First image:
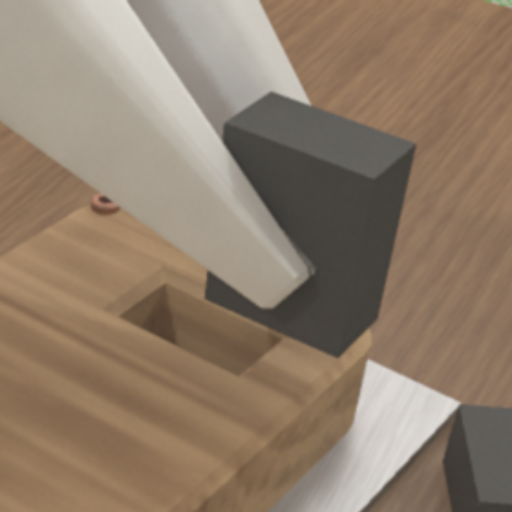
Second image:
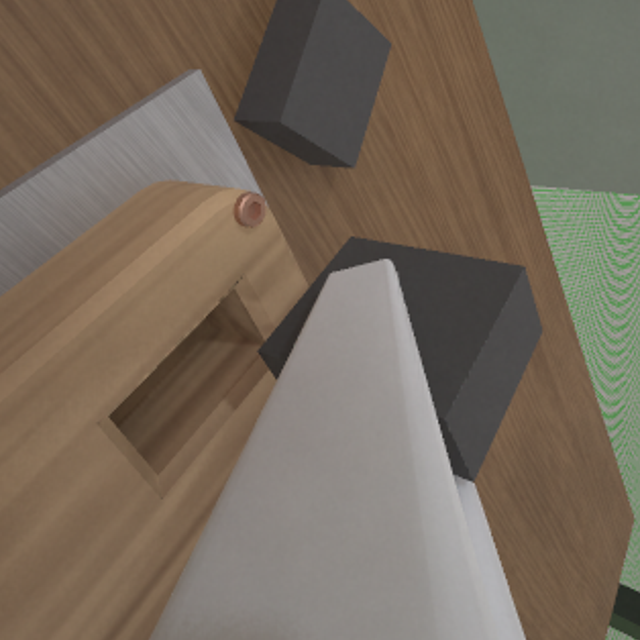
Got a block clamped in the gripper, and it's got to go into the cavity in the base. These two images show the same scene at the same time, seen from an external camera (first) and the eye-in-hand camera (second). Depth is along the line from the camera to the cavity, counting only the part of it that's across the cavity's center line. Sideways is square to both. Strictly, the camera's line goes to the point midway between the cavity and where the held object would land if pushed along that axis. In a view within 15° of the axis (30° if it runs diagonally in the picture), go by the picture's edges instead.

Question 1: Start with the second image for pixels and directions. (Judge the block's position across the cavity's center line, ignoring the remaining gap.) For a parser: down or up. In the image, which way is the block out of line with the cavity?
up
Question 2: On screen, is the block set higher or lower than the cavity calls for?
higher
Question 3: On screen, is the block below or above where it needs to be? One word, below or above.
above
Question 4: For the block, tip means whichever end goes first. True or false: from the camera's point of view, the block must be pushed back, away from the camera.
False
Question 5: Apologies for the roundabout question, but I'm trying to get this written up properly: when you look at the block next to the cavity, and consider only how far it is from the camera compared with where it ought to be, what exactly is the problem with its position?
It's too far from the camera
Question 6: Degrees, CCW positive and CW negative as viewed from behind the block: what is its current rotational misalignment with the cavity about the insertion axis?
2°
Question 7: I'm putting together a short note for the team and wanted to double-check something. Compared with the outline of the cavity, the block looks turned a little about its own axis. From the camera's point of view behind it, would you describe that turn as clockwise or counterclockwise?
Counterclockwise
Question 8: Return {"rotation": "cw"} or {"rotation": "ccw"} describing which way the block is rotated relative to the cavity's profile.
{"rotation": "ccw"}
